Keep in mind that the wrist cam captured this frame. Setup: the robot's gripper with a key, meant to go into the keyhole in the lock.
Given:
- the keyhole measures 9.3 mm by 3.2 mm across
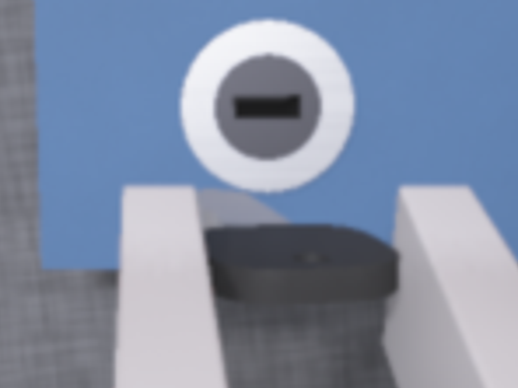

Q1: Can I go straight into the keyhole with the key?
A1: No. Swing the key's rear end 13 deg left and 3 deg up in the image, pivoting on its tip. Shift the key 9.1 mm right and 10.9 mm up in the image. Then slide it straight in.
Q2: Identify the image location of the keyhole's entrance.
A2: (267, 107)
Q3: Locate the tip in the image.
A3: (205, 200)
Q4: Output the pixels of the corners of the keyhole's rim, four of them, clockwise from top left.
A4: (233, 96), (301, 94), (301, 117), (233, 119)
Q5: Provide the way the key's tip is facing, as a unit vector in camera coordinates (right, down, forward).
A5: [-0.19, -0.19, 0.96]
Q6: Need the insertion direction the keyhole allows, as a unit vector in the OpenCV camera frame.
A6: [0.04, -0.14, 0.99]
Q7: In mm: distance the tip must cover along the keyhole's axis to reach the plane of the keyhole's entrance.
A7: Hard to tell from nearly end-on: roughly 10 to 32 mm. A side view would help.
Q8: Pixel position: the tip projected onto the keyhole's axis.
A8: (276, 116)
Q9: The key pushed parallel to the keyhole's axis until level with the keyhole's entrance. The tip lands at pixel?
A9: (200, 185)
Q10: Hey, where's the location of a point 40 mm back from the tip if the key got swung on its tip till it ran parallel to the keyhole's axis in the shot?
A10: (223, 256)
